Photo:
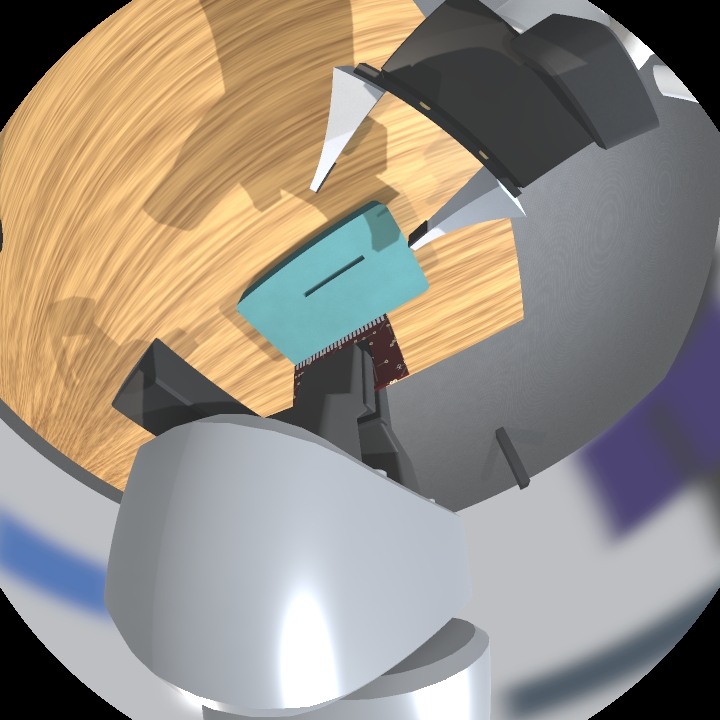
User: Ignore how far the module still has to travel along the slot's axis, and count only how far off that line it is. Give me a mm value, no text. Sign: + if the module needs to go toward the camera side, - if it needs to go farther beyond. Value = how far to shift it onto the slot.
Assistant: -3.3
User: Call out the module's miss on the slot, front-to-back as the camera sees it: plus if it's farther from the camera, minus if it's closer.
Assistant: -3.3 mm
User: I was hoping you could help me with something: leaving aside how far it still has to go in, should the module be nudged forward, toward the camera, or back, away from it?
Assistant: back
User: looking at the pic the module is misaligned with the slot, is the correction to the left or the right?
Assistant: to the right
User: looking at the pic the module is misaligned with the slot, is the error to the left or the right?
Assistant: to the left
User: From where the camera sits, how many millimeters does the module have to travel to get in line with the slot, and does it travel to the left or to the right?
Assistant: 2.3 mm, to the right
